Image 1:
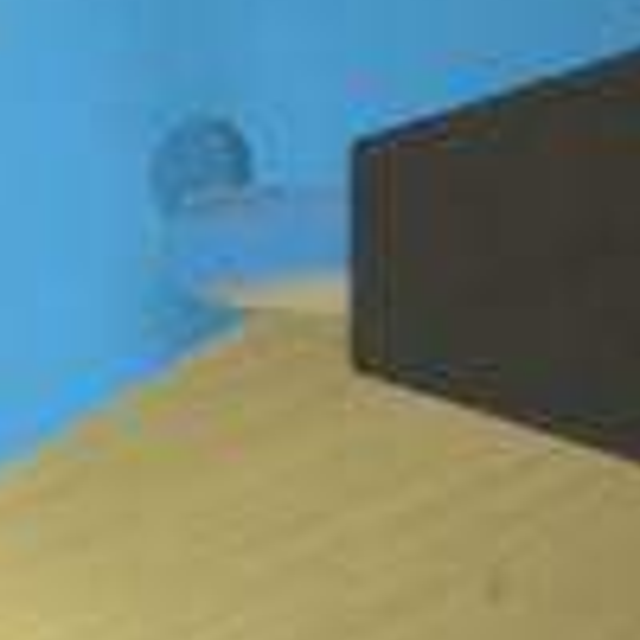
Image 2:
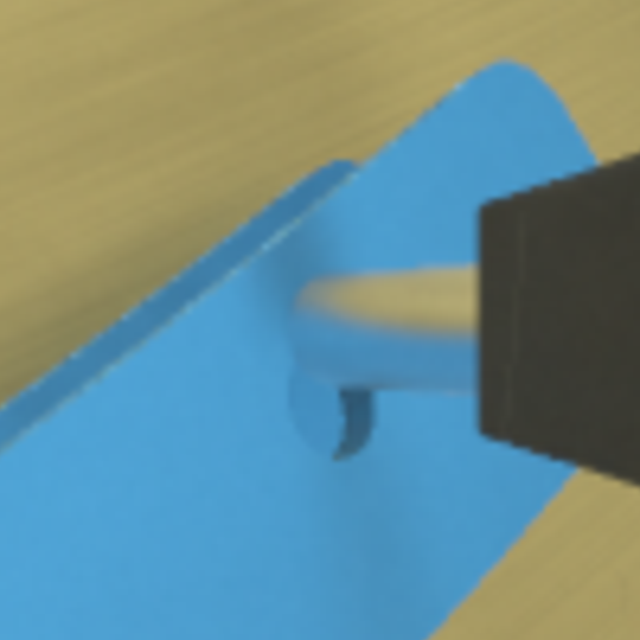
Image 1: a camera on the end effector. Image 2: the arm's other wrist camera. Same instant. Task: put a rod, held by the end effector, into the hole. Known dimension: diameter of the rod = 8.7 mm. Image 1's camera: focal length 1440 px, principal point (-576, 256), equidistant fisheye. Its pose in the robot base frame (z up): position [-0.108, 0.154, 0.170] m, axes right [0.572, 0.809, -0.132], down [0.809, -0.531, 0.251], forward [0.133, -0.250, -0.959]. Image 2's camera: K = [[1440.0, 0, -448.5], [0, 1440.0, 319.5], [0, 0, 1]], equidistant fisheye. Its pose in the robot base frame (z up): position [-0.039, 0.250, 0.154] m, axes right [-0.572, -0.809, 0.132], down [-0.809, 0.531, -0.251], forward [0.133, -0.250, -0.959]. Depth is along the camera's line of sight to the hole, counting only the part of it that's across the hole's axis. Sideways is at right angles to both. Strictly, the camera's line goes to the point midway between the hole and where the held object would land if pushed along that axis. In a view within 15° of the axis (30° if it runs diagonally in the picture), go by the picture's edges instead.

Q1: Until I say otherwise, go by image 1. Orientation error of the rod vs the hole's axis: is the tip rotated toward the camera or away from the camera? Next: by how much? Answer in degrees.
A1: 0°
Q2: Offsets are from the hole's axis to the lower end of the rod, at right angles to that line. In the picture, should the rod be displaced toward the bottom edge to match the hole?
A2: No
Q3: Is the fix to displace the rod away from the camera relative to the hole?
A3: No
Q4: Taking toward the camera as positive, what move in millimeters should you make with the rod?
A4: 2.6 mm
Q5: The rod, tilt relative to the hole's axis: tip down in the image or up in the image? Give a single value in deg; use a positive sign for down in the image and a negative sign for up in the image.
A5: 16
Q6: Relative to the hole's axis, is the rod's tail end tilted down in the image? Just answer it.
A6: no
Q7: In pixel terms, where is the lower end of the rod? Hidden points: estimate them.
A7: (202, 246)
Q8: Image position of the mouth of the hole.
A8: (202, 173)
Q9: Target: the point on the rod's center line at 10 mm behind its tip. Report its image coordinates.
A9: (271, 246)
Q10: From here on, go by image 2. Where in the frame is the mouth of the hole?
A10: (332, 402)
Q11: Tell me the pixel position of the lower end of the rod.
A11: (330, 329)
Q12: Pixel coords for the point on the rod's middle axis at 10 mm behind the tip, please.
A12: (399, 329)
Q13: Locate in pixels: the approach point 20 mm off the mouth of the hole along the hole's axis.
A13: (506, 339)
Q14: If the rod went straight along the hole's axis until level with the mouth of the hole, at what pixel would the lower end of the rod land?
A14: (321, 332)
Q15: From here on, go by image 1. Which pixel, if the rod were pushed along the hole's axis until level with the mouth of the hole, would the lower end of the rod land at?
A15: (197, 243)
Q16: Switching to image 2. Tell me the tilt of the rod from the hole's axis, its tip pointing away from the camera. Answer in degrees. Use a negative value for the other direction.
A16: 12
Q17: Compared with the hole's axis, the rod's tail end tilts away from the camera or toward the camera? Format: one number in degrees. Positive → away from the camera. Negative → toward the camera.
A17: -12
